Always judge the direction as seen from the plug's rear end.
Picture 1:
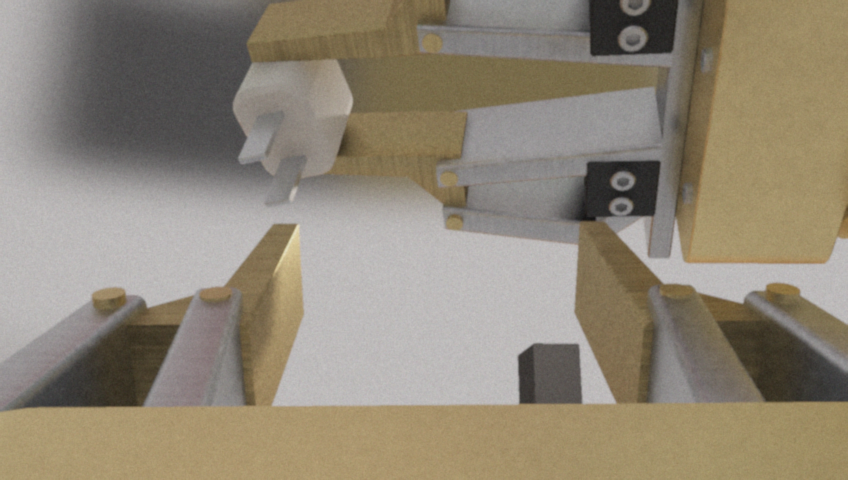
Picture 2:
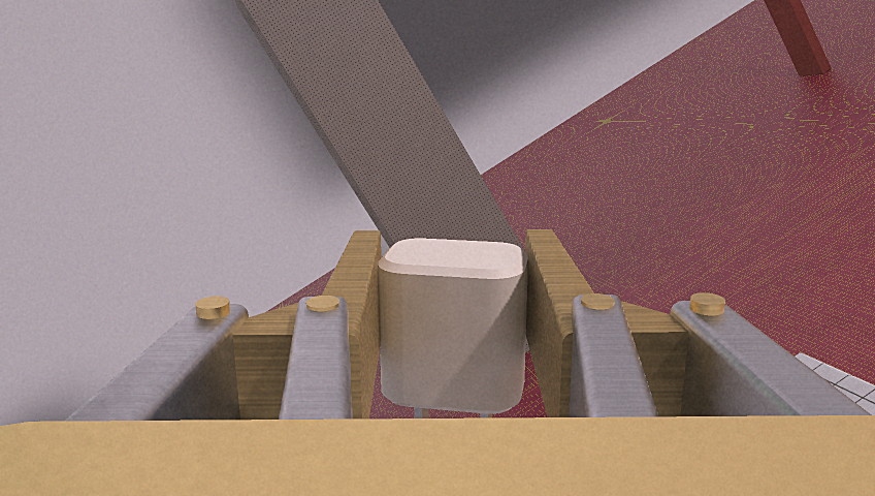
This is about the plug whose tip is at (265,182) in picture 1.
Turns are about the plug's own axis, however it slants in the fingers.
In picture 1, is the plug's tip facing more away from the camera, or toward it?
Toward
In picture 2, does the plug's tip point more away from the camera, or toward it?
Away
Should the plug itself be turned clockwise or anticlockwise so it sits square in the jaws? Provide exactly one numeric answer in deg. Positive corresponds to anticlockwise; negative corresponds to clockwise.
11
